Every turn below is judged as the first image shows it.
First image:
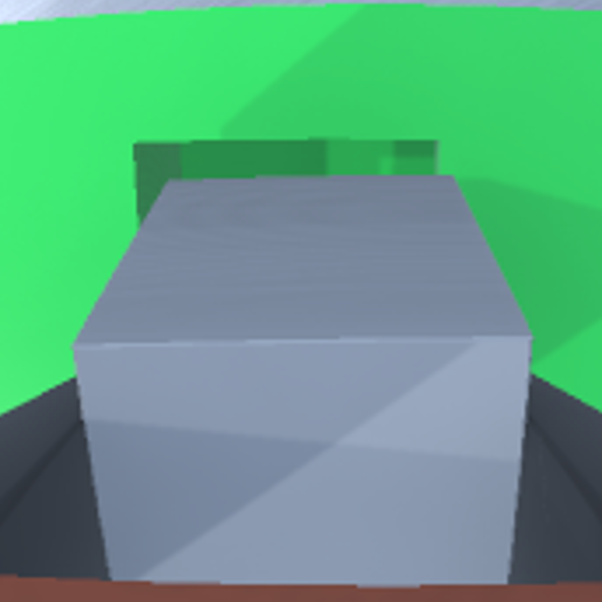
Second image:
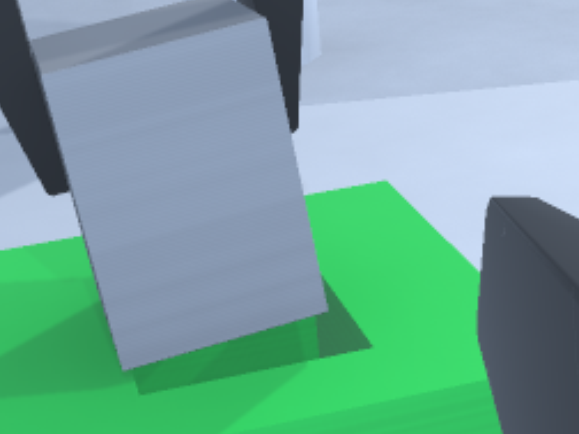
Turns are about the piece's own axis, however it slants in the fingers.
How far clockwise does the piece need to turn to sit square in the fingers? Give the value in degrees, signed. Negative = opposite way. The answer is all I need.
2

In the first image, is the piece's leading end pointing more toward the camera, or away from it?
away

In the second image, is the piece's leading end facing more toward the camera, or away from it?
away

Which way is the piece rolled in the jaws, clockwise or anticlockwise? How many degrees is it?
anticlockwise, 2°
